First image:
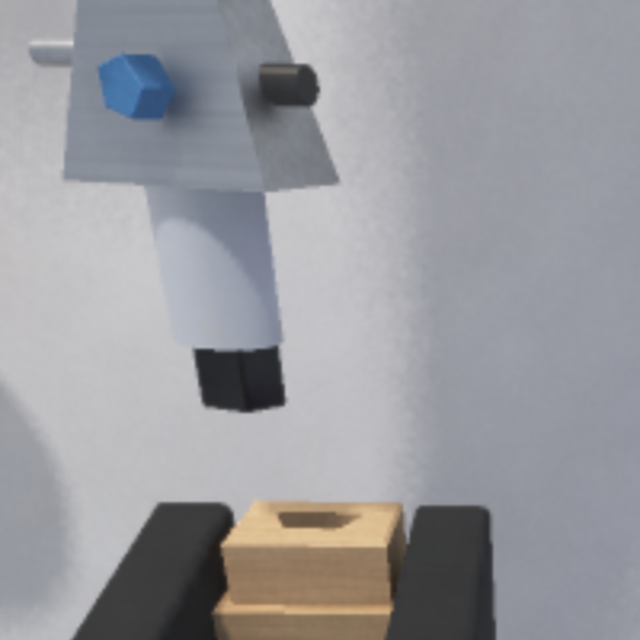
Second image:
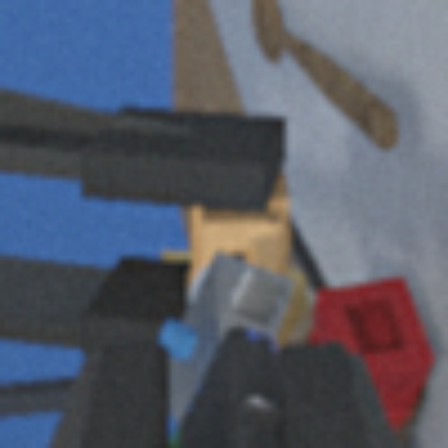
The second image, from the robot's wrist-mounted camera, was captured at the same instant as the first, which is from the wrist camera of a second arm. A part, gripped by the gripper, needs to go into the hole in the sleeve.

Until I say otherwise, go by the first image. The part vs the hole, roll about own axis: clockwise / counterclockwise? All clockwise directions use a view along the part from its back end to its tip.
Clockwise

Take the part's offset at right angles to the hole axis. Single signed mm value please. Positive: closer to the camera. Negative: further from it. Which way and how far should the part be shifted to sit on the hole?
-1.3

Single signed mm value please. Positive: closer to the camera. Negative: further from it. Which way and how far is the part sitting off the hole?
1.3

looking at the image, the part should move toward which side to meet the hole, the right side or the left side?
the right side

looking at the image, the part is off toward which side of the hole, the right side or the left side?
the left side
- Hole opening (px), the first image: (316, 520)
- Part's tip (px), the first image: (238, 405)
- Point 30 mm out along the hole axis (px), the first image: (276, 196)
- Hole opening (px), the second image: (240, 273)
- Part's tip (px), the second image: (221, 274)
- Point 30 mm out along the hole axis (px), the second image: (245, 366)
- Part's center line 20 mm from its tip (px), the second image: (222, 338)
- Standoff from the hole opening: 12.5 mm
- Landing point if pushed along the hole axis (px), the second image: (221, 240)
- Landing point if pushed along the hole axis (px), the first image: (257, 530)

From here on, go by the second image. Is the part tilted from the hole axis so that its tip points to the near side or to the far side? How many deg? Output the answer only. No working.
0 degrees
